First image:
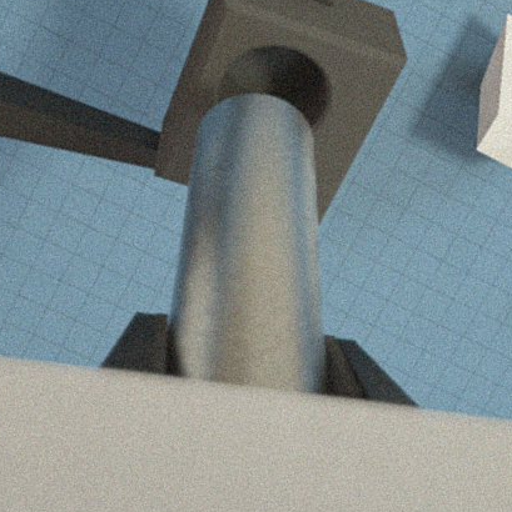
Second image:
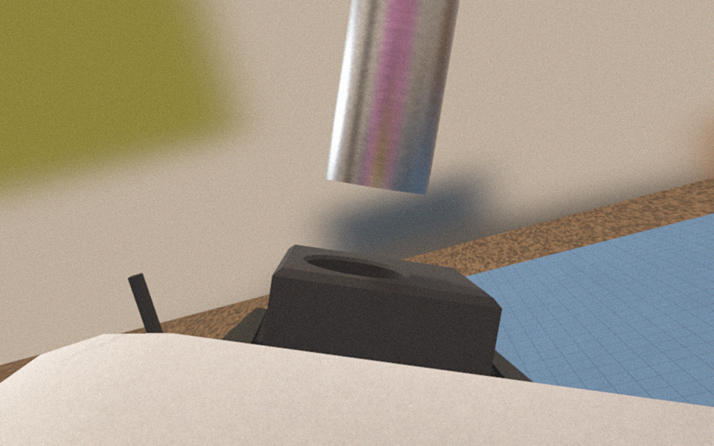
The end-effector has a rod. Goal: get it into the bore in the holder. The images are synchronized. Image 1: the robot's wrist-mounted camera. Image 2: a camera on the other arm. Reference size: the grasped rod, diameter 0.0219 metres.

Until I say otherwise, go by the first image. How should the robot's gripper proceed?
Move the rod 3.7 mm right. Then push it straight in.
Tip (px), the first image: (254, 145)
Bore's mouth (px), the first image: (272, 97)
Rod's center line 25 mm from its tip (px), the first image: (250, 227)
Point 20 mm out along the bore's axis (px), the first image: (274, 152)
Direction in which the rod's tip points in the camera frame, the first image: [0.05, -0.57, 0.82]
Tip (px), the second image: (375, 186)
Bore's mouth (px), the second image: (356, 265)
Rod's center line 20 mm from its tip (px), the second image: (391, 91)
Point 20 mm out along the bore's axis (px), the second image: (370, 176)
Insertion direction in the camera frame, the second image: [-0.15, 0.99, 0.08]
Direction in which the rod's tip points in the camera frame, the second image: [-0.15, 0.98, 0.10]
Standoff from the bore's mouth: 18.0 mm
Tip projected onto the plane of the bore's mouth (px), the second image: (362, 269)
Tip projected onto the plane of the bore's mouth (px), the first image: (254, 97)
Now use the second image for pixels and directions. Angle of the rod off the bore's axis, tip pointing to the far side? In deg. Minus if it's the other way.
1
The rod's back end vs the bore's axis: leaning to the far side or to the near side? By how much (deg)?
Near side, 1°
